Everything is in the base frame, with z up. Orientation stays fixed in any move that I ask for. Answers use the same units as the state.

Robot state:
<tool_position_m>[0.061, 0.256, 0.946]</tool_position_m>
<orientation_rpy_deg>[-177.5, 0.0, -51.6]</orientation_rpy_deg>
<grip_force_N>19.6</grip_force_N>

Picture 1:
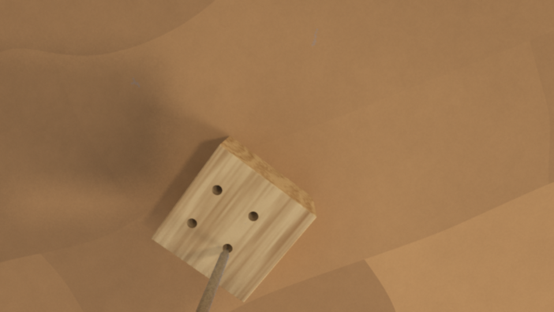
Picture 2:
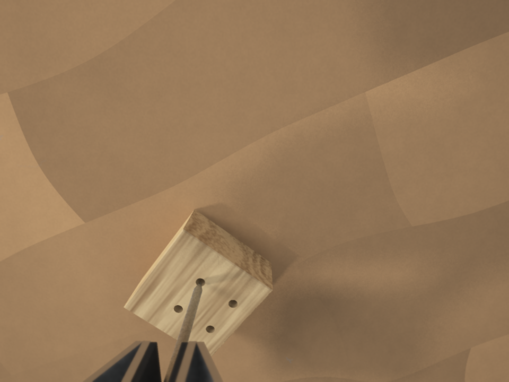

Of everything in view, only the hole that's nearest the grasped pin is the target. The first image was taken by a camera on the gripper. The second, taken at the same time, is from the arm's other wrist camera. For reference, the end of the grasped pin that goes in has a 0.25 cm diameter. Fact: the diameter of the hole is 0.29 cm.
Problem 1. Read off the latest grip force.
19.6 N
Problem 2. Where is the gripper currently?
[0.061, 0.256, 0.946]
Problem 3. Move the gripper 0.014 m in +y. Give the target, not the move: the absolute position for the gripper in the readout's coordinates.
[0.061, 0.270, 0.946]
